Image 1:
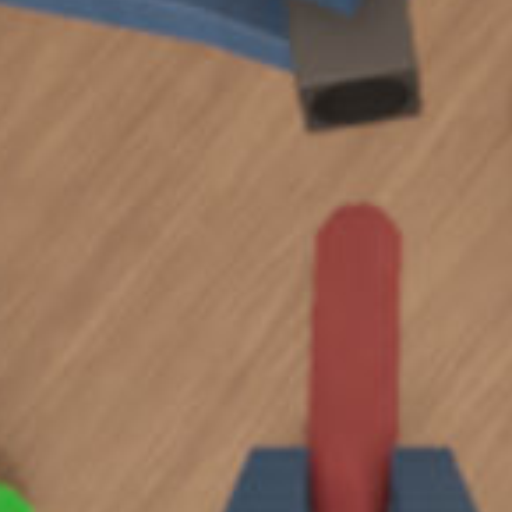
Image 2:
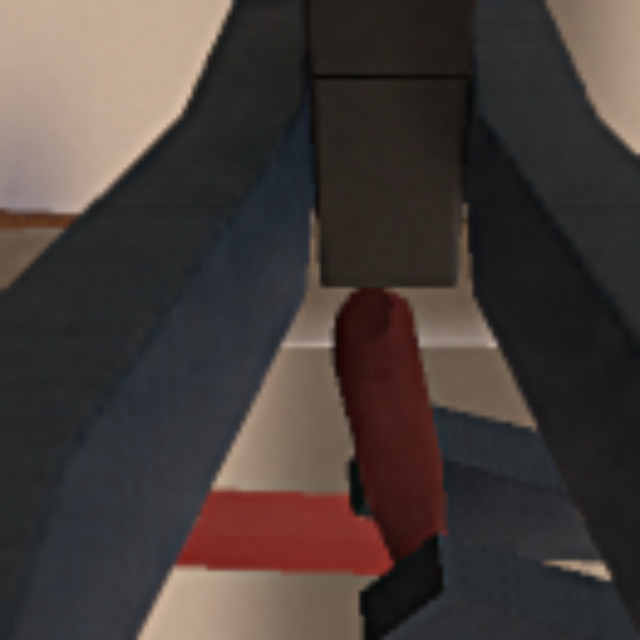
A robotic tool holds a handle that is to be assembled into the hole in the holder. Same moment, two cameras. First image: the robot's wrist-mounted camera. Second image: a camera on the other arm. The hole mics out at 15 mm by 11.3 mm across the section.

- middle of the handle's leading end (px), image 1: (359, 214)
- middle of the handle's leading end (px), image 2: (367, 313)
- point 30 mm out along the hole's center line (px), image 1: (386, 291)

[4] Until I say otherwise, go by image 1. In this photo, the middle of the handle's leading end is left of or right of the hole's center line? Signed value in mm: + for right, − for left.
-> -2.4

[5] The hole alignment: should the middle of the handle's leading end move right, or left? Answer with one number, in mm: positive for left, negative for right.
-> -2.4

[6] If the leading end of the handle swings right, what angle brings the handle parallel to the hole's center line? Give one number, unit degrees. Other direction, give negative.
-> -8

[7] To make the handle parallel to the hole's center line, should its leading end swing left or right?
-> left

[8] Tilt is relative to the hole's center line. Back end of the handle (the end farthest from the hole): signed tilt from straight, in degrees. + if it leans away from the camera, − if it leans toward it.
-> -7°

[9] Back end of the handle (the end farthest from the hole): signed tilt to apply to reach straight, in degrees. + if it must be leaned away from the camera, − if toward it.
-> 7°
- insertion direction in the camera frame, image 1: [-0.12, -0.96, 0.24]
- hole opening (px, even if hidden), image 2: (389, 215)

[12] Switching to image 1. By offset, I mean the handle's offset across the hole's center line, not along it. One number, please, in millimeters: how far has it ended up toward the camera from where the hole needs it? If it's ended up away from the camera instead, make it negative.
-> -2.5 mm

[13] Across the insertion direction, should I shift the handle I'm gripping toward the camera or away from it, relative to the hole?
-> I should shift it toward the camera.
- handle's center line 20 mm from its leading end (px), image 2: (390, 414)
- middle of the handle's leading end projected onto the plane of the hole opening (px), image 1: (345, 113)
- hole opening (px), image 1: (360, 102)
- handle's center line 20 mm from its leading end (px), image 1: (355, 337)

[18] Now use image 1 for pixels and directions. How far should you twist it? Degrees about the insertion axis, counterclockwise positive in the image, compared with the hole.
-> -4

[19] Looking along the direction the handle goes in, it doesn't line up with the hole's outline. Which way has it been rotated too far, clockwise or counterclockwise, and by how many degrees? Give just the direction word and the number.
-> counterclockwise 4
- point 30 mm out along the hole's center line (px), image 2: (389, 351)

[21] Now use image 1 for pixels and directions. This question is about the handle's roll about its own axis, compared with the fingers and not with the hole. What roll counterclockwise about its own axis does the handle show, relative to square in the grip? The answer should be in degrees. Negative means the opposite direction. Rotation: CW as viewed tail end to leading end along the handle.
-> 9
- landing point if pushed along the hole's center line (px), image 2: (366, 235)
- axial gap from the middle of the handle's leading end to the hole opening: 16.4 mm
